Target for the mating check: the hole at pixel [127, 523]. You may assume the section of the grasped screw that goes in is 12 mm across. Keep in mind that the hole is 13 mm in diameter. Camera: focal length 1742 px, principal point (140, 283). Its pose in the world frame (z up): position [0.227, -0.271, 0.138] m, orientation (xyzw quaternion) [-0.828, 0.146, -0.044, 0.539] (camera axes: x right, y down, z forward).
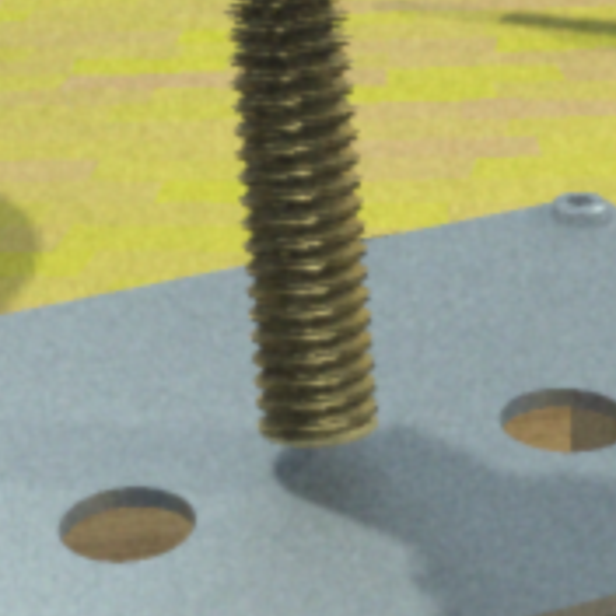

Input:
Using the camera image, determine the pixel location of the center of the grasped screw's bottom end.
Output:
(318, 430)

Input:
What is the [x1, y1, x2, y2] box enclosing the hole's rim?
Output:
[58, 486, 196, 562]

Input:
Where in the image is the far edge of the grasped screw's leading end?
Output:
(314, 413)

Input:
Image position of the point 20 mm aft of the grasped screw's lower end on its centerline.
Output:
(303, 226)

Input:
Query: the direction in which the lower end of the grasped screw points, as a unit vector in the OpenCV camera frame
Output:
[0.09, 0.97, 0.21]

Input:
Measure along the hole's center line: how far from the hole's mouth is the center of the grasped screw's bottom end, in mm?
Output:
3 mm

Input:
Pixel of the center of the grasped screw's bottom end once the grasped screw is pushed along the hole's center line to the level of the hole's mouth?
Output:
(319, 460)

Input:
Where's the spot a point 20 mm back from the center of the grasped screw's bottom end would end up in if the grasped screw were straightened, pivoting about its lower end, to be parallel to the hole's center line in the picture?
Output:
(309, 239)

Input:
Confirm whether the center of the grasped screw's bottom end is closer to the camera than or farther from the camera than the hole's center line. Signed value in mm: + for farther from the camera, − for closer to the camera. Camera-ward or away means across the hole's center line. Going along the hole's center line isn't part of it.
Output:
+9

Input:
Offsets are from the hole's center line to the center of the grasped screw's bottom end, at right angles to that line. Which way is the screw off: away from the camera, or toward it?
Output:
away

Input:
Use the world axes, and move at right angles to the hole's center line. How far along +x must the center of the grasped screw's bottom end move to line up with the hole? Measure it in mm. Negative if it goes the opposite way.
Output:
-21

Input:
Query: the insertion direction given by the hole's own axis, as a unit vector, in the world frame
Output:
[0.00, 0.00, -1.00]

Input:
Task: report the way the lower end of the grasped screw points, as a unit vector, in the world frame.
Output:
[-0.05, -0.21, -0.98]

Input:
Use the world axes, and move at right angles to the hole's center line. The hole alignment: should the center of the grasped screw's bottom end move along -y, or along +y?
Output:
-y

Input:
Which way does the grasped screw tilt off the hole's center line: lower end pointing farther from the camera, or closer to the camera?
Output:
Closer

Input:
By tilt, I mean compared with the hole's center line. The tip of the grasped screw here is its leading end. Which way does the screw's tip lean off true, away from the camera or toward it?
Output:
Toward

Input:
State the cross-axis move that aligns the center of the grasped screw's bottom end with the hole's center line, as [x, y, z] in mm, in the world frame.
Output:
[-20.5, -3.0, 0.0]
